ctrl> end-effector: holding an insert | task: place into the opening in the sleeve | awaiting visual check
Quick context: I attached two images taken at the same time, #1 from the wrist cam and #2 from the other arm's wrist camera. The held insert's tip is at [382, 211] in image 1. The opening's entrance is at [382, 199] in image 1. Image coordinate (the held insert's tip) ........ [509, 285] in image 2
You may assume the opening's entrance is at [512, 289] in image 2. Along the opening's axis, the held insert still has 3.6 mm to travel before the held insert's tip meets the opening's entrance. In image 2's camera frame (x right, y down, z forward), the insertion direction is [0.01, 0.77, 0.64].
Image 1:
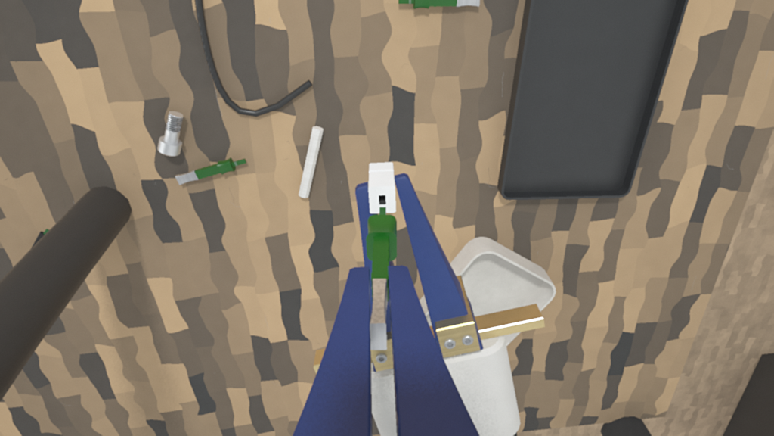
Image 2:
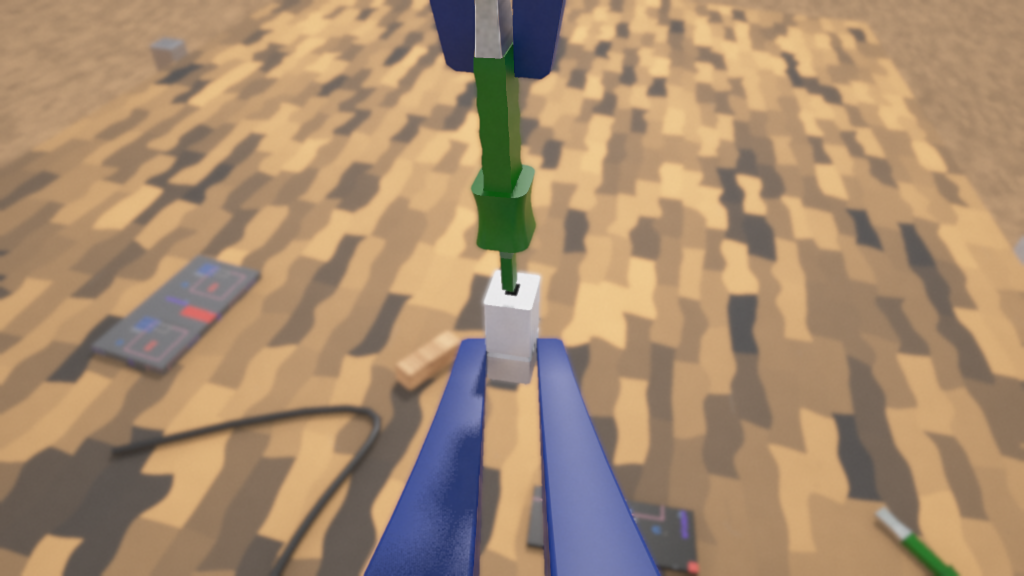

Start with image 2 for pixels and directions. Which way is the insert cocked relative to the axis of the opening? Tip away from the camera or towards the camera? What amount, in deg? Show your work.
If it were straight, the insert would be seen about 50° from end-on
It's seen about 50° from end-on
Its back end leans 50 - 50 = 0°
Answer: 0 degrees
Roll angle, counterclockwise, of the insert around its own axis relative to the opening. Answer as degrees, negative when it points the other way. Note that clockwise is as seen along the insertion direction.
-1
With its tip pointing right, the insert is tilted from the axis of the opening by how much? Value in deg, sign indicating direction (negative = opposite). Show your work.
Tip at [509, 285]
50 mm back along its center line: [494, 32]
If it were straight, that would be at [505, 31]
The difference has a component of 11.0 px left
At about 6.59 px/mm, that's 11.0 / 6.59 = 1.7 mm
Its back end leans asin(1.7 / 50) = 2° that way, so its tip points right
Answer: +2
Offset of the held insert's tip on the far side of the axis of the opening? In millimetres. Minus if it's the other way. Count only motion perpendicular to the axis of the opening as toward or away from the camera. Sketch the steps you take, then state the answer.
Image 2: tip at [509, 285], opening at [512, 289]
Image 1: tip at [382, 211], opening at [382, 199]
Let g be the gap along the axis, d the offset away from image 2's camera, and s the offset to the right in image 2
s ≈ -0.6 mm
In image 2 it looks 0.9 mm out along the axis: 0.77 g + 0.64 d = 0.9
In image 1 it looks 4.3 mm out along the axis: 0.46 g - 0.86 d - 0.21 s = 4.3
Solving: g = 3.6 mm, d = -2.9 mm
Answer: -2.9
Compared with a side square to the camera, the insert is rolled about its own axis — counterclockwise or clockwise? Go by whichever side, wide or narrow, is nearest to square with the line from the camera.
clockwise
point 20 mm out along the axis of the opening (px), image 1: [383, 226]
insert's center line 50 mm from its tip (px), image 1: [379, 296]
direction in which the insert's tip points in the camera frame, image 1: [0.01, -0.50, 0.86]
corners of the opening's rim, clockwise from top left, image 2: [508, 282], [521, 283], [517, 296], [504, 294]
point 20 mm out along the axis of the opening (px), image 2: [511, 208]
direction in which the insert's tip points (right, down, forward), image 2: [0.04, 0.77, 0.64]
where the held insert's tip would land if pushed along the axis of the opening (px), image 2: [509, 298]
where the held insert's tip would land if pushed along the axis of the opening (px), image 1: [382, 206]
